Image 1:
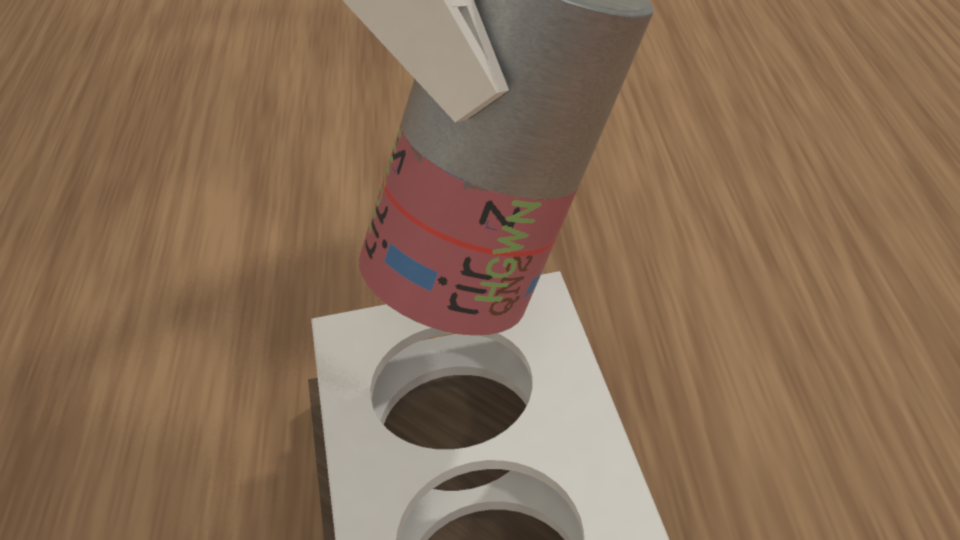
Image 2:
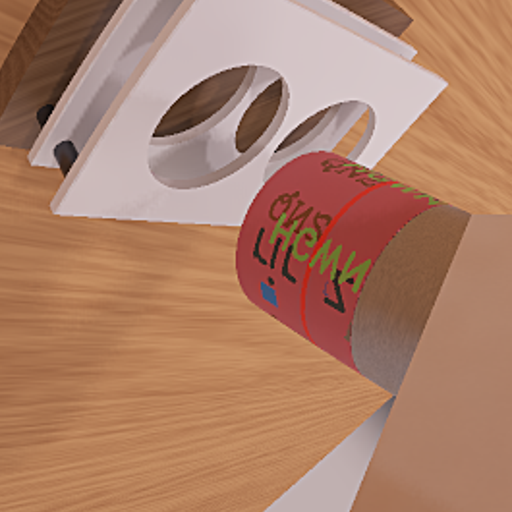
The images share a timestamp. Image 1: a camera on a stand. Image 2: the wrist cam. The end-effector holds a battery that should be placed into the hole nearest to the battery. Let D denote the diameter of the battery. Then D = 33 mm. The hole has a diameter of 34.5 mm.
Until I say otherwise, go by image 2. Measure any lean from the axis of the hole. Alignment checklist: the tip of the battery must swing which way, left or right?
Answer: right
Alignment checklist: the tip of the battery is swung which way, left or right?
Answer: left
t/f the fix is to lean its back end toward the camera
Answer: false
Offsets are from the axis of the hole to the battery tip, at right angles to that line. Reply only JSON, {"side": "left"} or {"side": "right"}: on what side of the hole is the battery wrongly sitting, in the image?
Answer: {"side": "right"}
